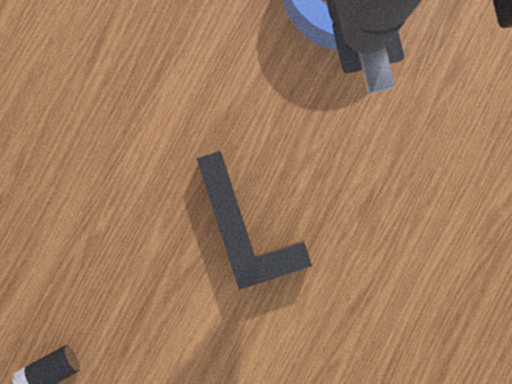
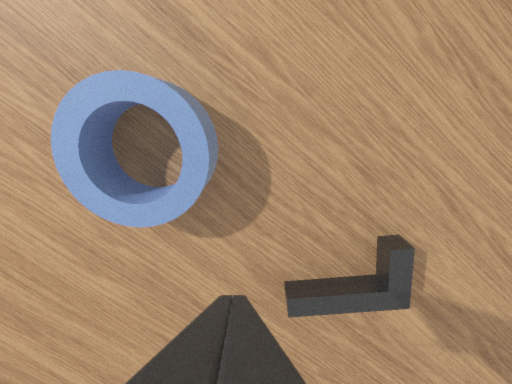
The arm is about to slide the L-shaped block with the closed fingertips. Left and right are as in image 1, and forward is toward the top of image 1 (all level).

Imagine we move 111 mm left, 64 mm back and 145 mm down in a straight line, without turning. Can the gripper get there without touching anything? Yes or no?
No
